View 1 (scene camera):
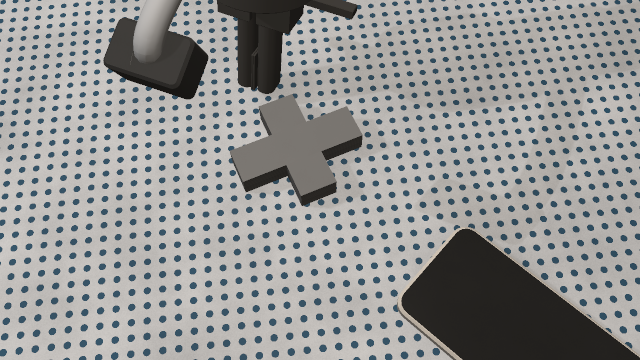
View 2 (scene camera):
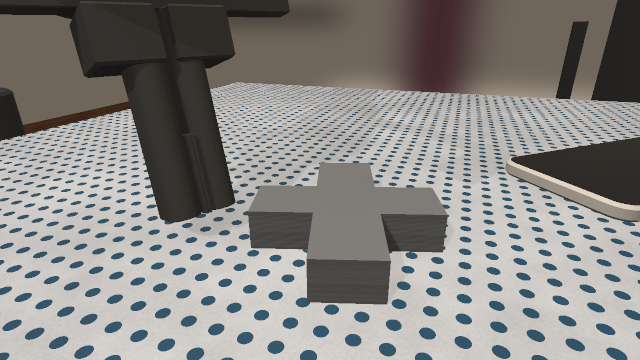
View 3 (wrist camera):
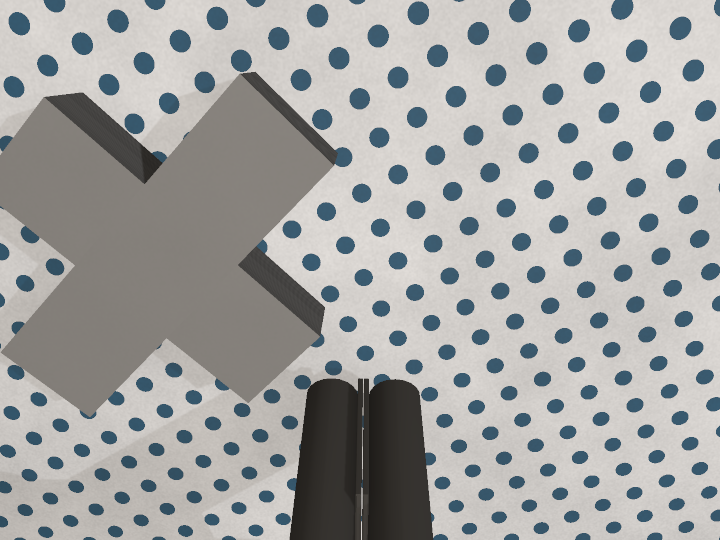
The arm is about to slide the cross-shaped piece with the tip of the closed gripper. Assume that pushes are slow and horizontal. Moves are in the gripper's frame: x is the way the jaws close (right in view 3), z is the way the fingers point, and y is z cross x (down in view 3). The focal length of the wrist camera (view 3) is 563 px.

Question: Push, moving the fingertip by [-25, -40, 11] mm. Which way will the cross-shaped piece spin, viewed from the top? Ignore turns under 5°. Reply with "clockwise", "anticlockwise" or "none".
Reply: anticlockwise
